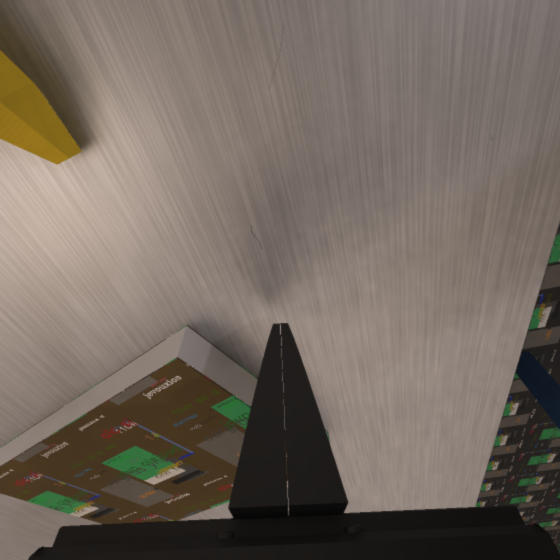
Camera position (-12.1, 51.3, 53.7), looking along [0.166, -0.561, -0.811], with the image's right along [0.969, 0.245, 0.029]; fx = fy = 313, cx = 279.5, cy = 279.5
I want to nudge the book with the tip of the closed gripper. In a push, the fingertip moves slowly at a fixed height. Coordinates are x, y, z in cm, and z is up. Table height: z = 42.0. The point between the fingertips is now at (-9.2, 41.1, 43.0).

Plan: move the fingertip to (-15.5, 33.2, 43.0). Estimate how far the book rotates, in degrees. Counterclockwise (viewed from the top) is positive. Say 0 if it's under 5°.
14

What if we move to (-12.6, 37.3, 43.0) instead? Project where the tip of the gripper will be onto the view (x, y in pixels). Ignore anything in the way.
(198, 369)
